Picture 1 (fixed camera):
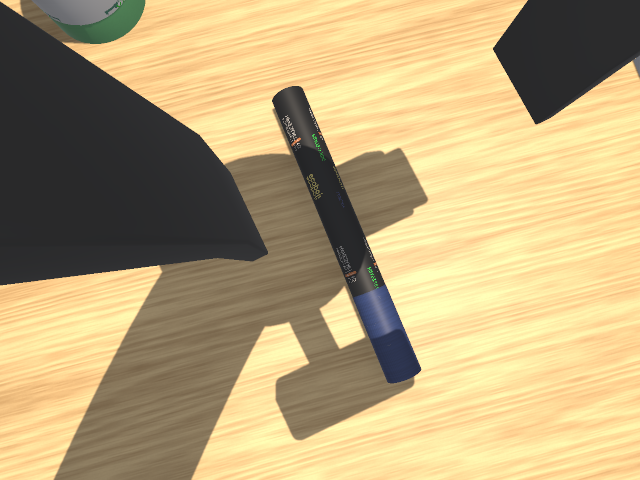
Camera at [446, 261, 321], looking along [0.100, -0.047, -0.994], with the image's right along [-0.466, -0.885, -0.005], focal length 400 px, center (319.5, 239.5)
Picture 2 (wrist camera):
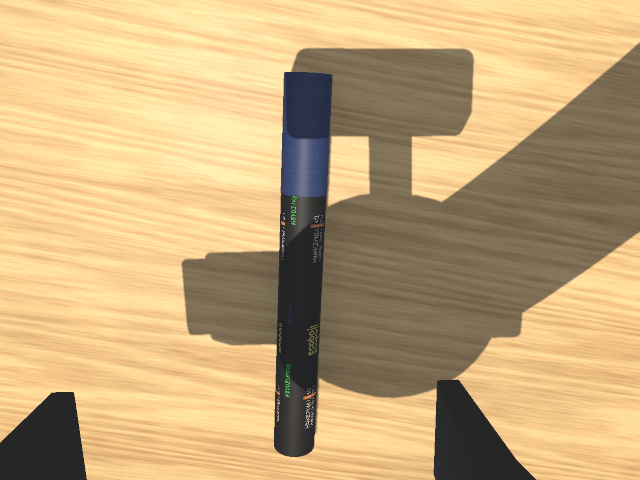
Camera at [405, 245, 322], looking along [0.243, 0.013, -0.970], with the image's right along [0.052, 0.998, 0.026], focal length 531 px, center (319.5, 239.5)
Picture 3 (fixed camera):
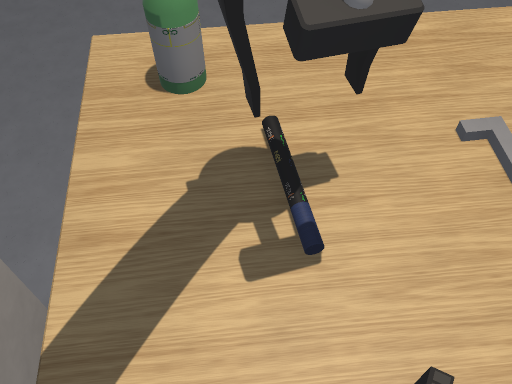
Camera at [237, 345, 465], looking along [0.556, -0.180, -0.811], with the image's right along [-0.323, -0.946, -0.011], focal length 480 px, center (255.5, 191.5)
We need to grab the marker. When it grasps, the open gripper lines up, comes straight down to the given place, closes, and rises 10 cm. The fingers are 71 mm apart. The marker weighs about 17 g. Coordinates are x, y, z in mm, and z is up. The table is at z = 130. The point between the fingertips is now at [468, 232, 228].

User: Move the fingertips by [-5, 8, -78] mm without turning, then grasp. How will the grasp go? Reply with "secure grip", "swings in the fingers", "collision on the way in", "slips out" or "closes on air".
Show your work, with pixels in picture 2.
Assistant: Open fingertips: [195, 287] and [403, 282]
Their height above the table: 20 mm
Way in: clear.
Between the pads: nothing. They close 4 mm short of it.
Answer: closes on air

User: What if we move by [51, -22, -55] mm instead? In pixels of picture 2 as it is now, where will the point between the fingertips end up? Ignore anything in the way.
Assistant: [219, 475]

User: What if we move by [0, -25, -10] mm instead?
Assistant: [147, 414]

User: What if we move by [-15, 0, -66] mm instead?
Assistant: [273, 267]

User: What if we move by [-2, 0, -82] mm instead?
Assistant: [278, 290]

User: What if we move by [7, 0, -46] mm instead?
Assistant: [274, 359]
